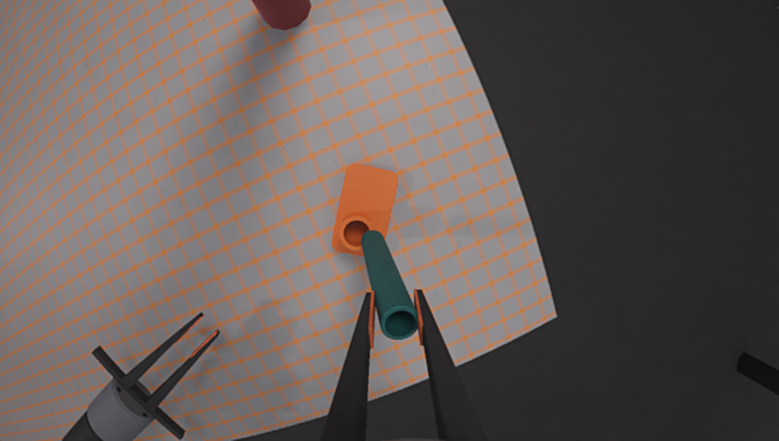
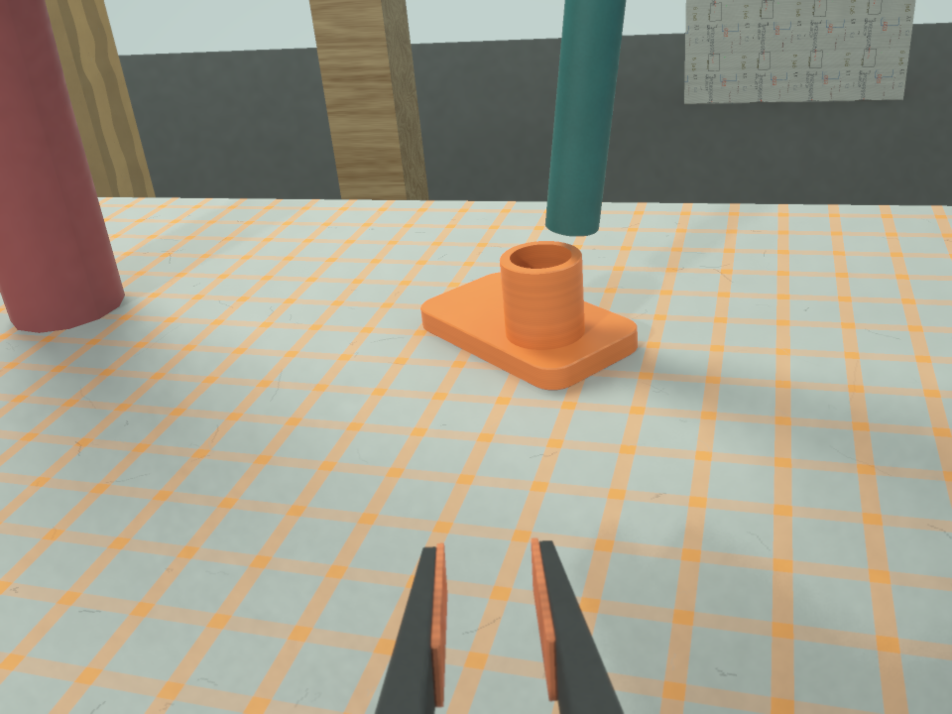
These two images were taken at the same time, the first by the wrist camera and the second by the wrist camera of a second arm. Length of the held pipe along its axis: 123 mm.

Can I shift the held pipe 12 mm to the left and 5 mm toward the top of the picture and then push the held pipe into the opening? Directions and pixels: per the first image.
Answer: Not yet. Swing the held pipe's rear end 3° to the left and 7° toward the top of the picture, pivoting on its tip. Then make that move, and slide it straight in.
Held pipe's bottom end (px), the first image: (372, 241)
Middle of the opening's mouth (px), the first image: (356, 233)
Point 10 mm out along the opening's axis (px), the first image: (356, 235)
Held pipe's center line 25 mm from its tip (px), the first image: (376, 252)
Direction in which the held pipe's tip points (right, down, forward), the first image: [-0.15, -0.25, 0.96]
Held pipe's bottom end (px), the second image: (572, 226)
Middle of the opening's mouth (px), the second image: (540, 256)
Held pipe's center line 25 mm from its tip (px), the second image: (579, 154)
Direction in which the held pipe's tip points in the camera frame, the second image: [-0.05, 0.86, 0.50]
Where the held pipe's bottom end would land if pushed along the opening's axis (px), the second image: (572, 246)
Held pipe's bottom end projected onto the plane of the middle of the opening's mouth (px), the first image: (372, 239)
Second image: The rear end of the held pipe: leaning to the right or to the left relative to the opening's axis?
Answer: Right
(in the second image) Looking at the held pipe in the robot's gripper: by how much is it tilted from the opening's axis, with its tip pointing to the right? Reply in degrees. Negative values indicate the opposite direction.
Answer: -8
